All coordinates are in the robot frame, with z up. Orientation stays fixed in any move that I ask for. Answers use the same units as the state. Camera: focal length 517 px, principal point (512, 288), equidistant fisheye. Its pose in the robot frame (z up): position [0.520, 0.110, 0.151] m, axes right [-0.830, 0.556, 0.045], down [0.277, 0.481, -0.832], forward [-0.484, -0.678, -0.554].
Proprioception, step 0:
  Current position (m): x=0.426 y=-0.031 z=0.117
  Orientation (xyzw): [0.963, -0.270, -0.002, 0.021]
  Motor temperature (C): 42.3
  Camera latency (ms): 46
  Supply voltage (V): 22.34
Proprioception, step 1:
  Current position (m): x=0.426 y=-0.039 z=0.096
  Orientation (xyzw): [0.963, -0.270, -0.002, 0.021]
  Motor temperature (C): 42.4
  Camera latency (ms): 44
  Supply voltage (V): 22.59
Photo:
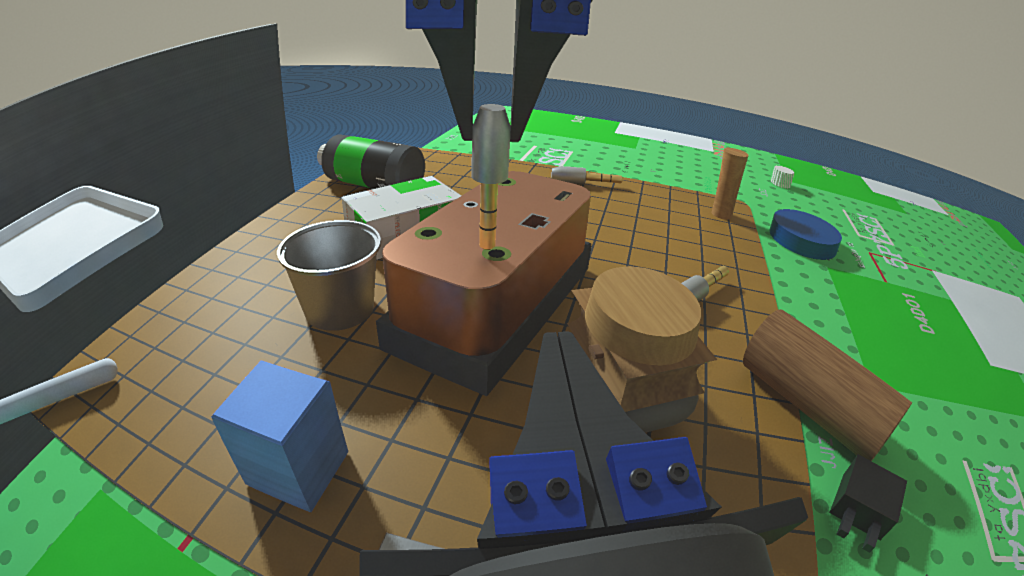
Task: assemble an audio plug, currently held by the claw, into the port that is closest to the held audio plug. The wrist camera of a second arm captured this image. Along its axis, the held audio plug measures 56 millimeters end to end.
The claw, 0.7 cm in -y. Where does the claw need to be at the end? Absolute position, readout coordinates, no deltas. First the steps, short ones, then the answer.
Now at x=0.426 y=-0.039 z=0.096
Move by x=0.000 y=-0.007 z=0.000
x: 0.426 + 0.000 = 0.426
y: -0.039 - 0.007 = -0.046
z: 0.096 + 0.000 = 0.096
=> x=0.426 y=-0.046 z=0.096
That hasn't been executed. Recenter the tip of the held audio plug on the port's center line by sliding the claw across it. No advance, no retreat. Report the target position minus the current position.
x=-0.003 y=0.002 z=0.000
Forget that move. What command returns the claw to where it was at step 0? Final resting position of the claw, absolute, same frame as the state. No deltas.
x=0.426 y=-0.031 z=0.117
